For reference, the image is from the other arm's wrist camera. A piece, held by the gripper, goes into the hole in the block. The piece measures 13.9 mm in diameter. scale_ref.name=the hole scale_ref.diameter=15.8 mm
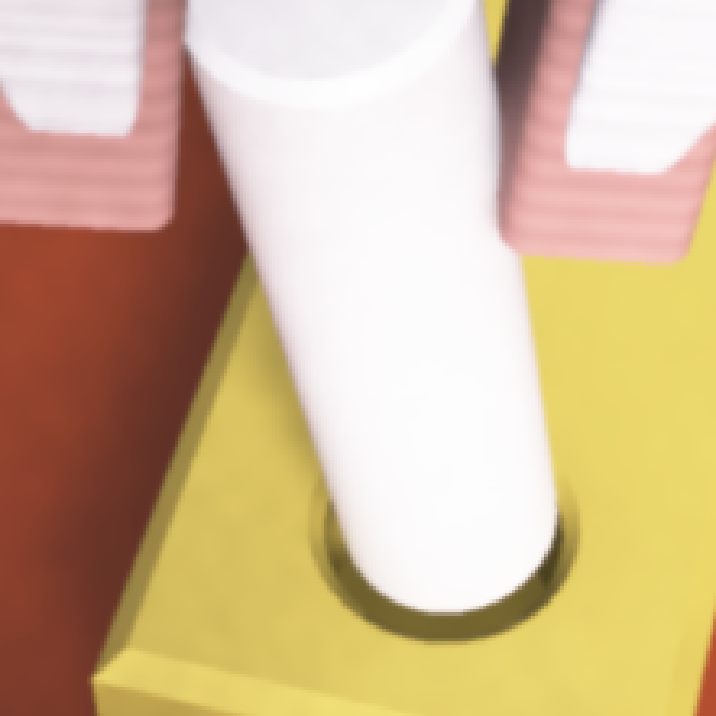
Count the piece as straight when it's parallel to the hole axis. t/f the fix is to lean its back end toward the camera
false

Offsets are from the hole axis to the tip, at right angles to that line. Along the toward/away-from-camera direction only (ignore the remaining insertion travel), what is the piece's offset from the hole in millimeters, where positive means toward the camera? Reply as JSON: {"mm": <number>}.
{"mm": 0.8}

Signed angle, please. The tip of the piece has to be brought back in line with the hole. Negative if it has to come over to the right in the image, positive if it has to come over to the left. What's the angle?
7.1°

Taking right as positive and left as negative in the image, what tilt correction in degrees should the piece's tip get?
-7.1°

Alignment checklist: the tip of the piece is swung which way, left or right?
right
